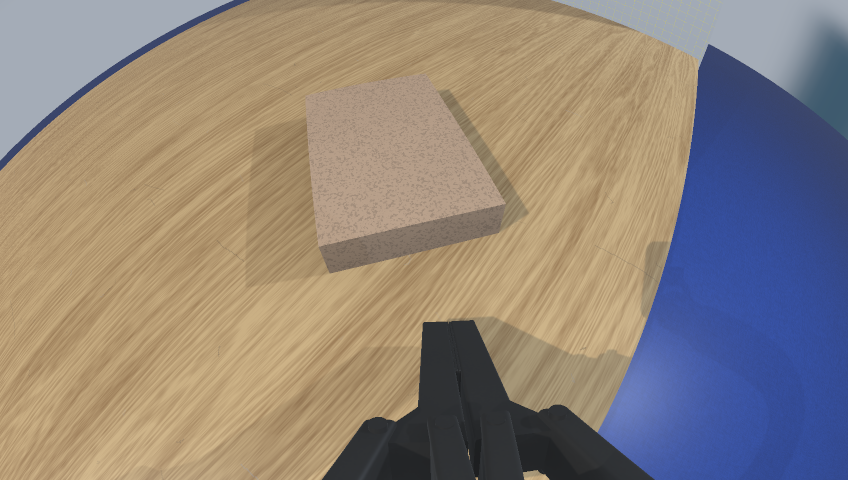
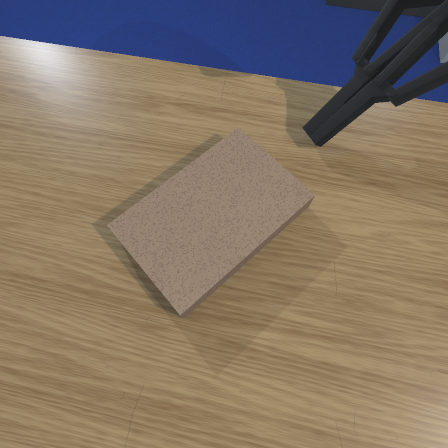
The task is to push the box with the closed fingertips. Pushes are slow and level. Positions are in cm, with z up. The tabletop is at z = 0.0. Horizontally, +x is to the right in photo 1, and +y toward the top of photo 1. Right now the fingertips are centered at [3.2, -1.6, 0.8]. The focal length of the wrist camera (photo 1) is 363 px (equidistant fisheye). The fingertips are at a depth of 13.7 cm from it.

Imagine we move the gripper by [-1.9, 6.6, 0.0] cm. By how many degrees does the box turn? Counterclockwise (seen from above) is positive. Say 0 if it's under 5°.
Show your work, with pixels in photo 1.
The push goes from [448, 337] to [404, 209].
In photo 1, it goes mostly up.
The center of mass is at [386, 150].
The push's line passes through the center of mass.
Pushing up, through the center of mass, slides it with almost no turn.
Answer: 0
